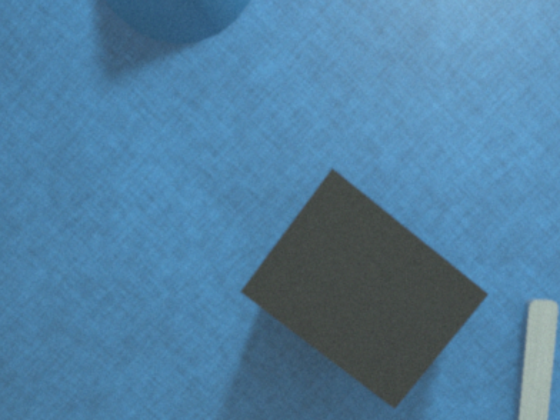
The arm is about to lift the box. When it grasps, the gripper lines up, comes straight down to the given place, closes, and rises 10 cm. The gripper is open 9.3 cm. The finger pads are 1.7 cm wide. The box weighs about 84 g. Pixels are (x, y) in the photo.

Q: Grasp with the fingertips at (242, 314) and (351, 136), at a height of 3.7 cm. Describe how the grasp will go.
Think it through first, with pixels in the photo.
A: Way in: clear.
The fingers overlap it by 3.5 cm from their tips.
Width at the pads: 6.2 cm
Once gripped, the pads press on it about 5° from head-on.
Weight: about 84 g
Center of mass: (363, 286), 3.8 cm horizontally from the middle of where it's gripped
The pads can hold that.
Answer: It's held firmly, and lifts cleanly.
